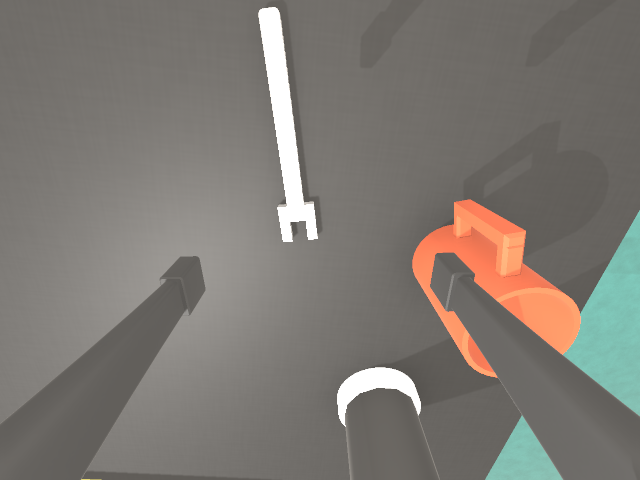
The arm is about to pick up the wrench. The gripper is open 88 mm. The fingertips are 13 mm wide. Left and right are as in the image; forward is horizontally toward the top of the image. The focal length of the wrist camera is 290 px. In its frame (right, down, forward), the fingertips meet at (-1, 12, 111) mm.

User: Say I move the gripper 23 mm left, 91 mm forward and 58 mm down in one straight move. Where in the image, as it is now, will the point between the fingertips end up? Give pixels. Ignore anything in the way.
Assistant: (263, 27)

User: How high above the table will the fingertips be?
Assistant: 75 mm

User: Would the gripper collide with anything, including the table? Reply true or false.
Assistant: false
